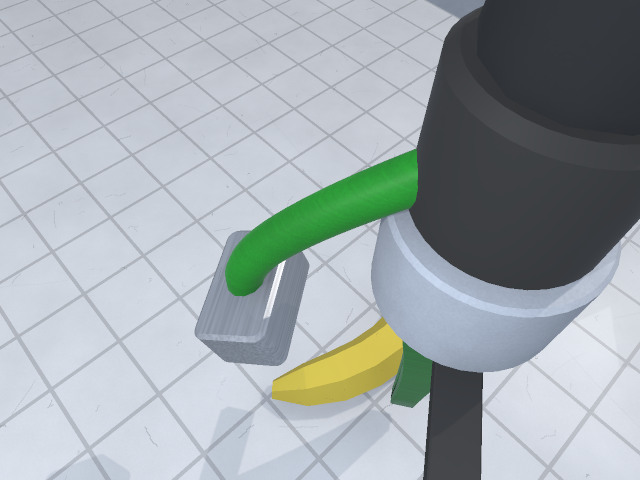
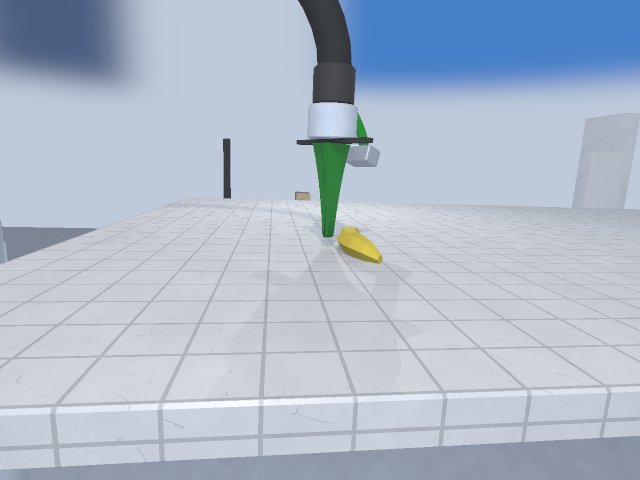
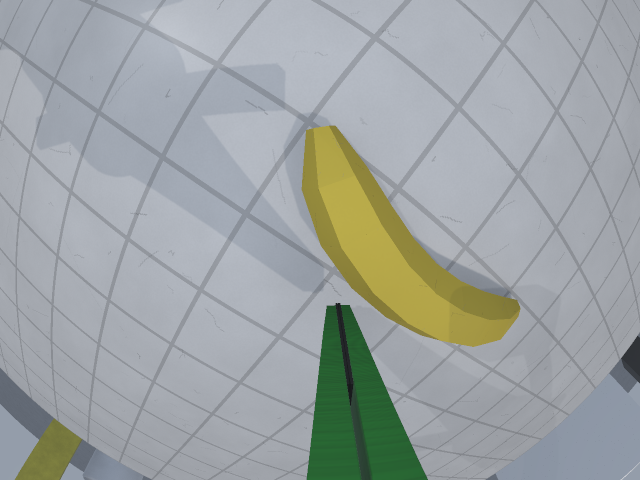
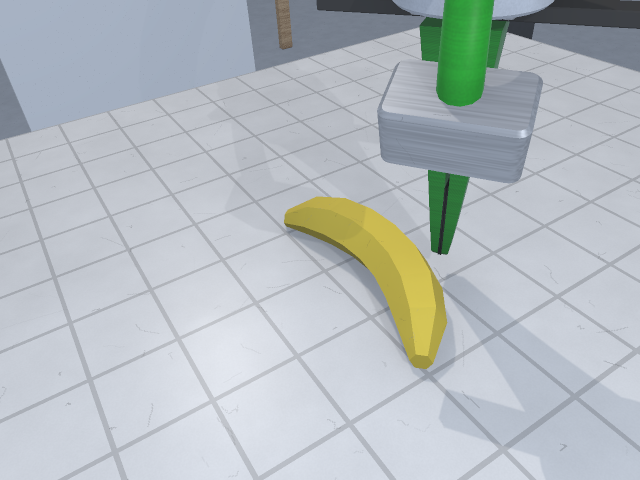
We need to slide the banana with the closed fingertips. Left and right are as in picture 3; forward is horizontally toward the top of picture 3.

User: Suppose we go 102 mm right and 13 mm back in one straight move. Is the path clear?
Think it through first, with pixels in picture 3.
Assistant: Path of the gripper's tip: (337, 315) to (525, 318)
Height above the table: 14 mm to 14 mm
After 12 mm, a finger hits the banana at (378, 307).
Answer: No
